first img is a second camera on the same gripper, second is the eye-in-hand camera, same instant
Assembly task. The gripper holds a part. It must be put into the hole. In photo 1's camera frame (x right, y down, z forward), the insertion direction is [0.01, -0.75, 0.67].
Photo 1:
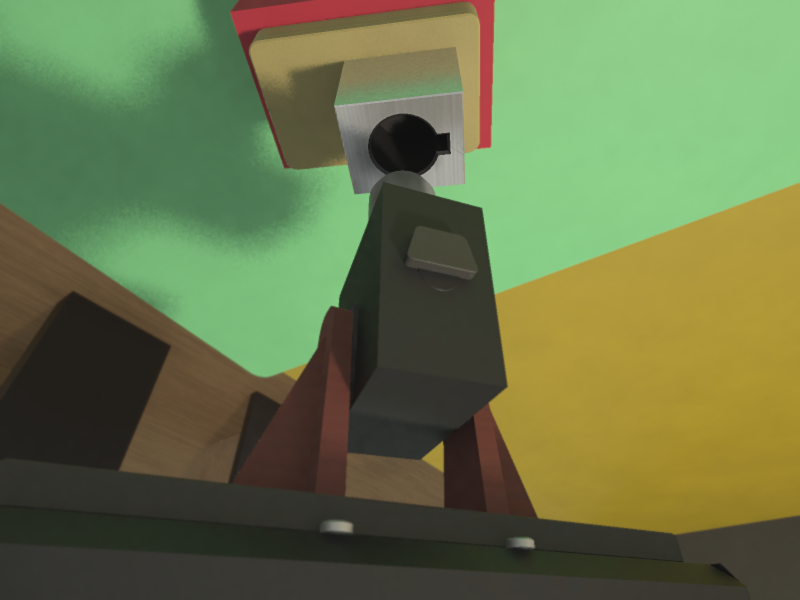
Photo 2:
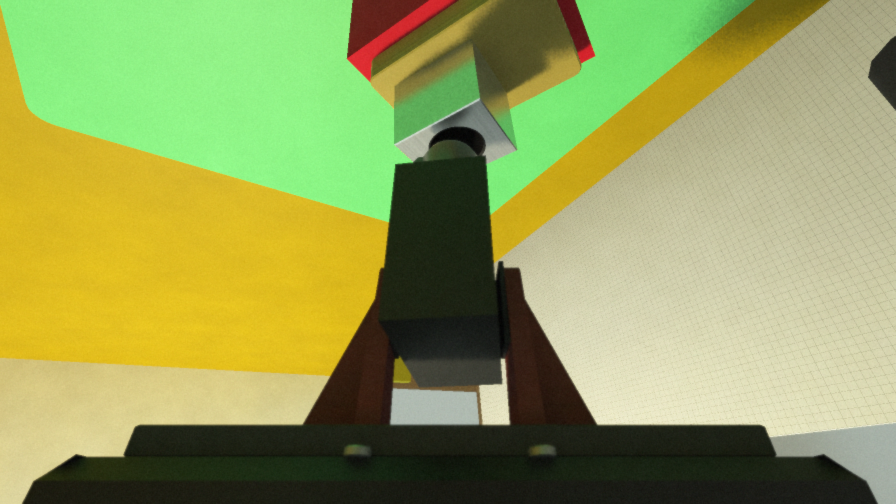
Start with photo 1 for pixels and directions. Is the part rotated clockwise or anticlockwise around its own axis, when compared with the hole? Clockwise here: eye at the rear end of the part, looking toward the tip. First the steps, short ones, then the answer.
Across its tip, its midline runs from (371, 185) to (432, 200)
Matched to the hole, that would run from (370, 196) to (434, 190)
So it's rolled about 25° clockwise
Final answer: Clockwise

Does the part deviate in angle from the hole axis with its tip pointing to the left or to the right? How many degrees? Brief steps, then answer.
Tip at (402, 193)
50 mm back along its center line: (402, 337)
If it were straight, that would be at (400, 323)
The difference has a component of 3.0 px to the right
At about 4.34 px/mm, that's 3.0 / 4.34 = 0.7 mm
Its rear end leans asin(0.7 / 50) = 1° that way, so its tip points to the left
Final answer: 1° left

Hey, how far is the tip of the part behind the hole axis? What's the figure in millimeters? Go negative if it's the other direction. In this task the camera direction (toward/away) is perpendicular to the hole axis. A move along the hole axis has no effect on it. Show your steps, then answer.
Photo 1: tip at (402, 193), hole at (403, 148)
Photo 2: tip at (450, 158), hole at (457, 148)
Let g be the gap along the axis, d the offset away from photo 1's camera, and s the offset to the right in photo 1
s ≈ -0.2 mm
In photo 1 it looks 12.6 mm out along the axis: 0.5 g + 0.87 d = 12.6
In photo 2 it looks 3.4 mm out along the axis: 0.73 g - 0.64 d + 0.24 s = 3.4
Solving: g = 11.6 mm, d = 7.8 mm
Final answer: 7.8

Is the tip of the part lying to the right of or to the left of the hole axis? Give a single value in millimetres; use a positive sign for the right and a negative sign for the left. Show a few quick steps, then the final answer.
Tip at (402, 193), hole at (403, 148)
Gap along the axis ≈ 11.7 mm
Pushed straight in, it lands at (402, 171)
Its miss has a component of 0.6 px to the left
Scale that way ≈ 3.26 px/mm
Offset = 0.6 / 3.26 = 0.2 mm
Final answer: -0.2

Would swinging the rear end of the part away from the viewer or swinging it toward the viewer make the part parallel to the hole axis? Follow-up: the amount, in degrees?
7° toward

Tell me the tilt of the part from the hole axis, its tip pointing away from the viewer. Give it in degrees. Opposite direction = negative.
-7
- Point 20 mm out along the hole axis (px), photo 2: (461, 190)
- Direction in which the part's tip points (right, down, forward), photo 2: [0.00, -0.82, 0.58]
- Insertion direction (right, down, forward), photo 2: [-0.06, -0.87, 0.49]
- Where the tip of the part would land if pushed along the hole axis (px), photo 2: (448, 134)
